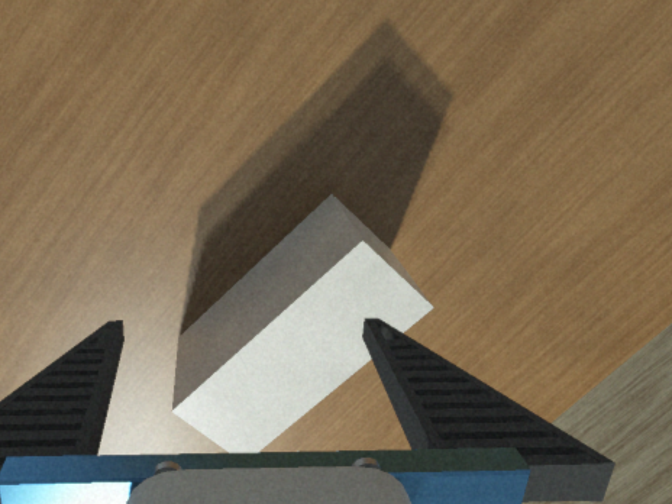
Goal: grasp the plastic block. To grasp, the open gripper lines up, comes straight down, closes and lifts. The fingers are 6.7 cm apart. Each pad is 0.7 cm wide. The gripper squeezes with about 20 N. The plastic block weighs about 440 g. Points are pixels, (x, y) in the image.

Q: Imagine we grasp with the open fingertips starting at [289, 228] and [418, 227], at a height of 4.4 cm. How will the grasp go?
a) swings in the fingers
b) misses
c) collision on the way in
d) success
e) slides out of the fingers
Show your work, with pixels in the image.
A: Way in: clear.
The fingers overlap it by 2.2 cm from their tips.
They meet a corner or a slope.
That's too steep for friction to hold.
Answer: e
